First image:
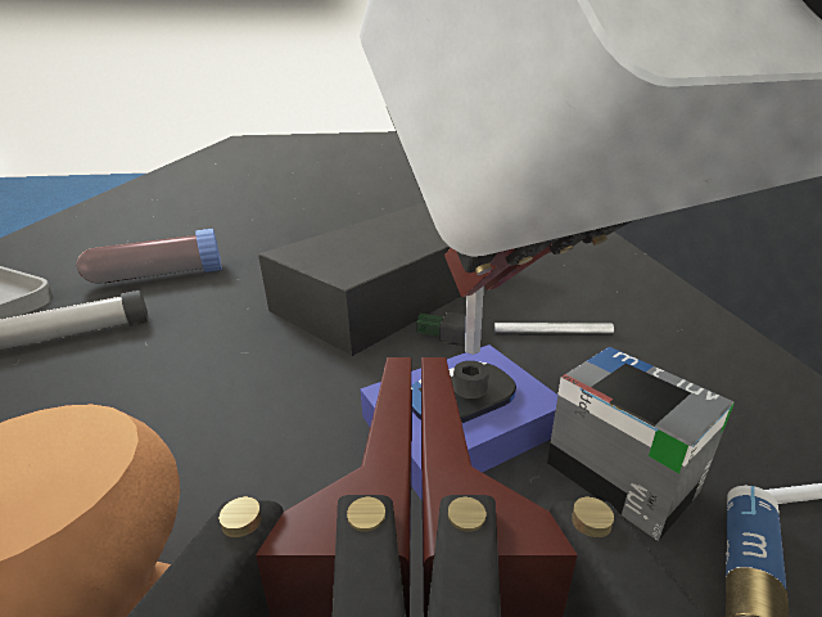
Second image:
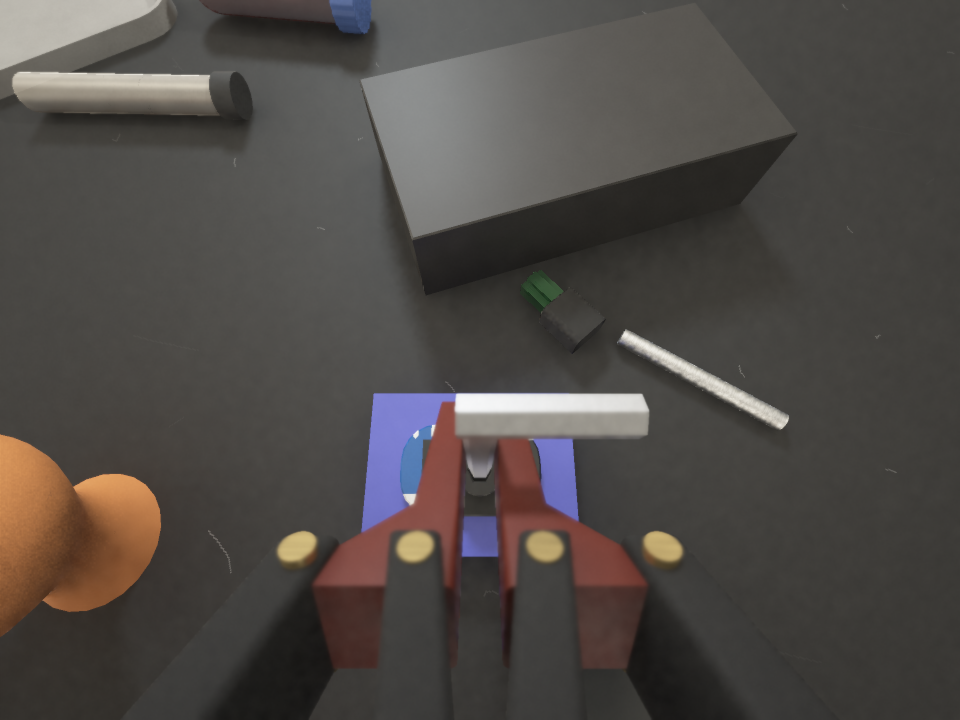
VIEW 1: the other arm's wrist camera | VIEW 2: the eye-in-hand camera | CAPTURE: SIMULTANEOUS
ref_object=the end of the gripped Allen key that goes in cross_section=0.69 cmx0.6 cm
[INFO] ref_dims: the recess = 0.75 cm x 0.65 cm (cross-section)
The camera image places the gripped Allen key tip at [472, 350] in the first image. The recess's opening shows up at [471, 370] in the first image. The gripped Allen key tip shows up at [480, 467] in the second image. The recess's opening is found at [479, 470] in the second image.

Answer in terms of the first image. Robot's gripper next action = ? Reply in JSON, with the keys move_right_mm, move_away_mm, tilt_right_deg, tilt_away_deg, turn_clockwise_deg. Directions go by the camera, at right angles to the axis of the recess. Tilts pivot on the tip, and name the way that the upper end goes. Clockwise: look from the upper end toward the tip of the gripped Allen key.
{"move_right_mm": 0.0, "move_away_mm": 0.0, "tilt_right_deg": 0, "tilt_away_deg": 0, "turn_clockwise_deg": 0}
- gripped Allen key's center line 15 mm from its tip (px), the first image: [473, 318]
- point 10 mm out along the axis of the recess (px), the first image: [472, 350]
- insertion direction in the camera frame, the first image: [0.02, 0.88, 0.47]
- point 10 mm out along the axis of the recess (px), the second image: [479, 466]
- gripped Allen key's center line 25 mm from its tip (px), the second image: [480, 455]
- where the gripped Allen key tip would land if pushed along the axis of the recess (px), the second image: [480, 470]
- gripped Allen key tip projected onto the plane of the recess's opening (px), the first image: [471, 370]
